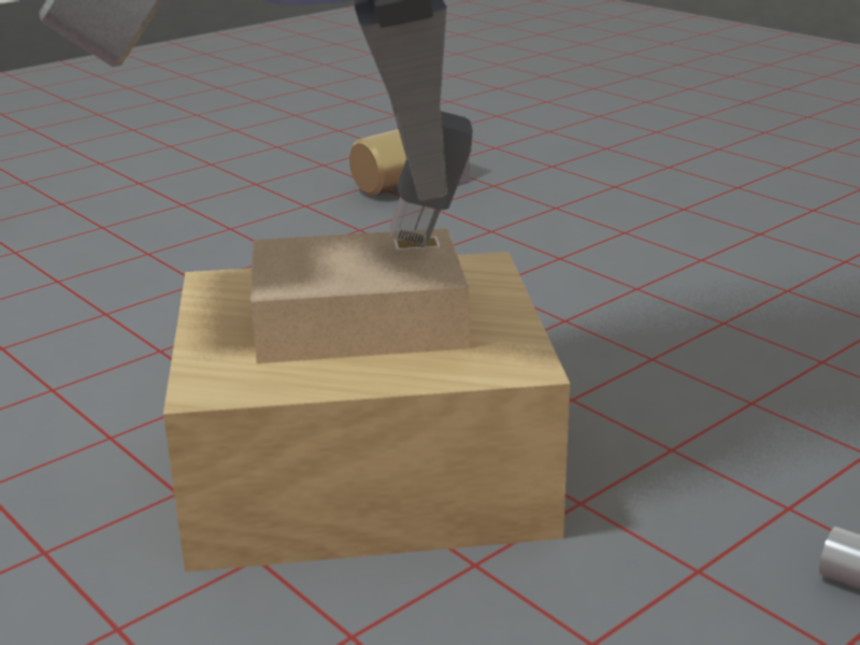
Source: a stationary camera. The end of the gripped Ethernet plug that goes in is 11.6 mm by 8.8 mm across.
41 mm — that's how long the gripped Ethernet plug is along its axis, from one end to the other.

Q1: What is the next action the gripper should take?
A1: Tilt the gripped Ethernet plug's top 19° left and 10° away from the camera, pivoting on its lower end. Shift the gripped Ethernet plug 2.7 mm right and 2.8 mm away from the camera. Then push it straight in.
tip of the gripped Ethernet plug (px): (408, 236)
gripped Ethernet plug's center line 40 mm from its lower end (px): (449, 125)
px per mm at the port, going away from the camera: 1.2
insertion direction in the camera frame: [0.02, 0.89, 0.45]
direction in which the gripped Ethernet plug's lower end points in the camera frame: [-0.31, 0.77, 0.56]
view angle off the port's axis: 67°
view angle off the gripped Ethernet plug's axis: 59°
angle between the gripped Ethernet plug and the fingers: 29°
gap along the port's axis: 3.3 mm
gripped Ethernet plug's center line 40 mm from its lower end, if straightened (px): (404, 110)
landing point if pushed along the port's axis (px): (408, 246)
